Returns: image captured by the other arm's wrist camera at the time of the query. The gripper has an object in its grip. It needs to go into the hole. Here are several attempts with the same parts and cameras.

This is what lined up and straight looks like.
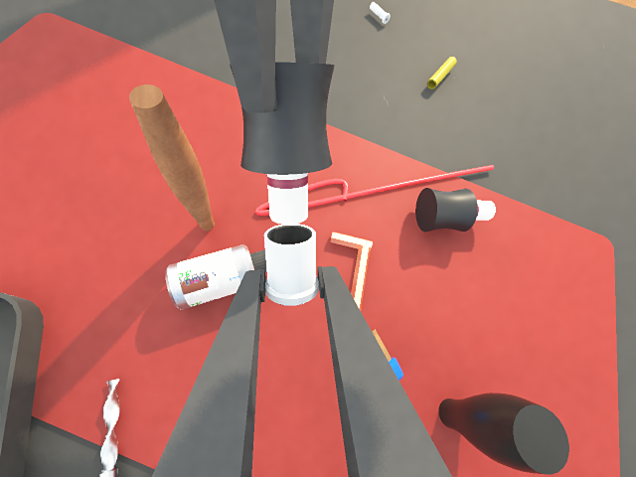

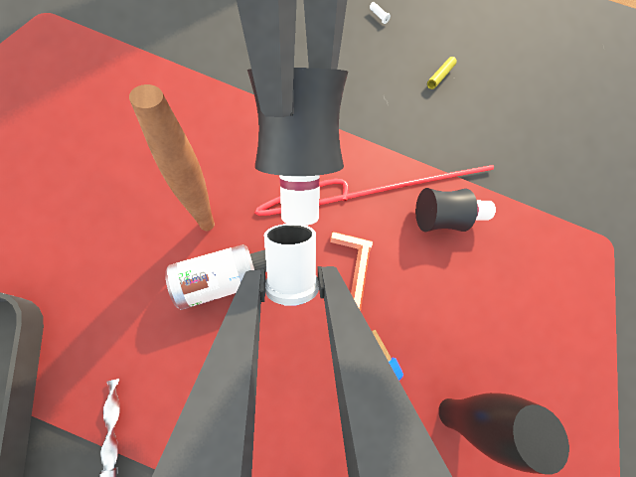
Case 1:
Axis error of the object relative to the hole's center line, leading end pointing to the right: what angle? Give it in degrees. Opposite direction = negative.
-1
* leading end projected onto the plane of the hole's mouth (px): (300, 232)

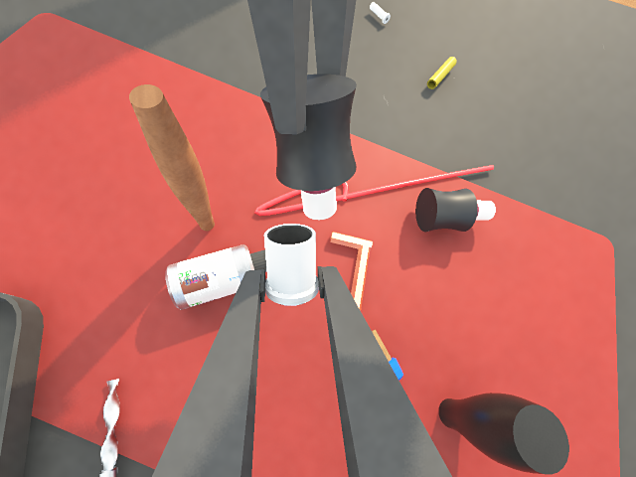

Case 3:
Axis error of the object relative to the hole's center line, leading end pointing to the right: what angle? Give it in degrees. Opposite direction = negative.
6
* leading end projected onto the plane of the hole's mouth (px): (320, 216)

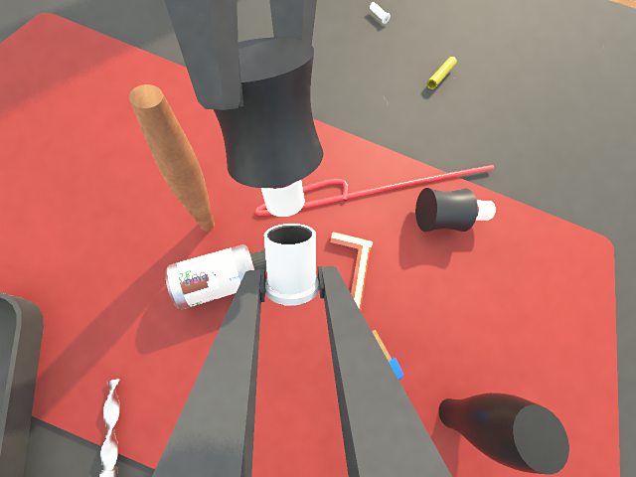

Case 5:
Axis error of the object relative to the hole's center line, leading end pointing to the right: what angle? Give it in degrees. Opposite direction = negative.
8
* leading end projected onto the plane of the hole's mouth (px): (287, 232)

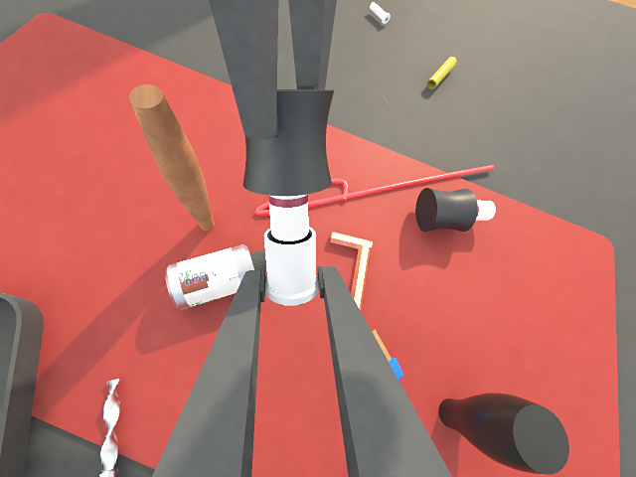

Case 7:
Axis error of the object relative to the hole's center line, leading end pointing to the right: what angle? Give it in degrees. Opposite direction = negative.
0
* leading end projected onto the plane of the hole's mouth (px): (290, 233)

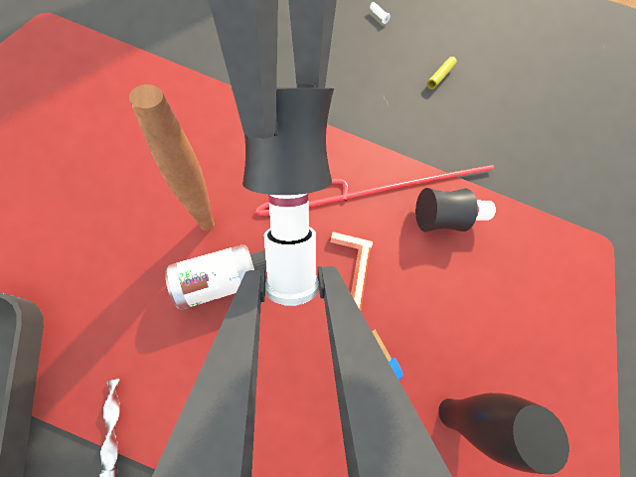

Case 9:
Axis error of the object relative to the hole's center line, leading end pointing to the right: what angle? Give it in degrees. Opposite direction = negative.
0
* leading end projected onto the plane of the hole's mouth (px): (290, 234)

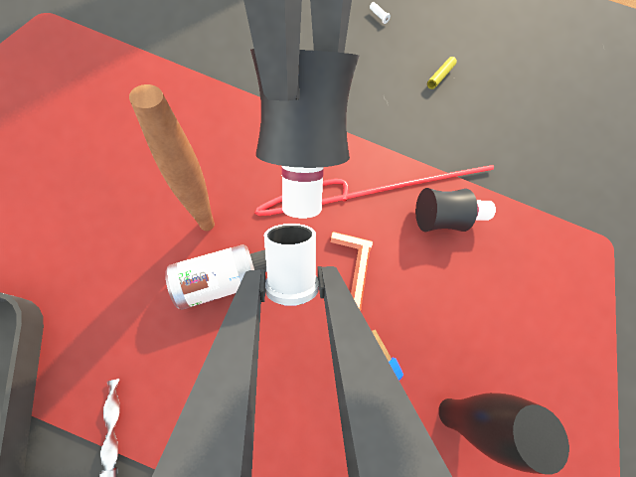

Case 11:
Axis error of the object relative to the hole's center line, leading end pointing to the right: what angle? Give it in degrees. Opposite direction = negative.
-2
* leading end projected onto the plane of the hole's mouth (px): (302, 235)

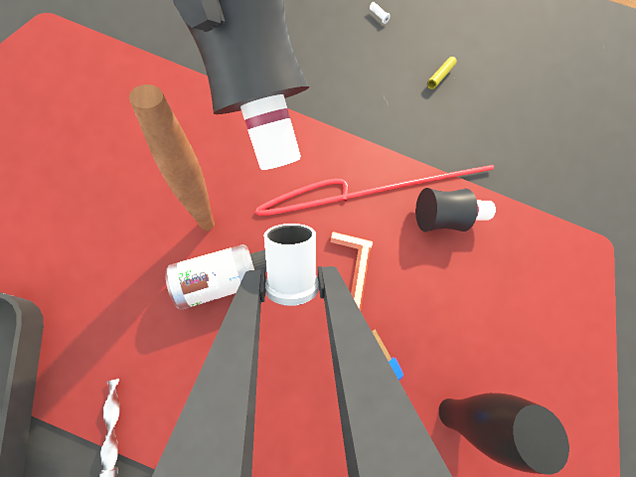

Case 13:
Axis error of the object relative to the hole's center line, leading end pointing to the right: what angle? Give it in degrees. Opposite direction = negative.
14
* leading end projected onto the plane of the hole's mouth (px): (284, 235)
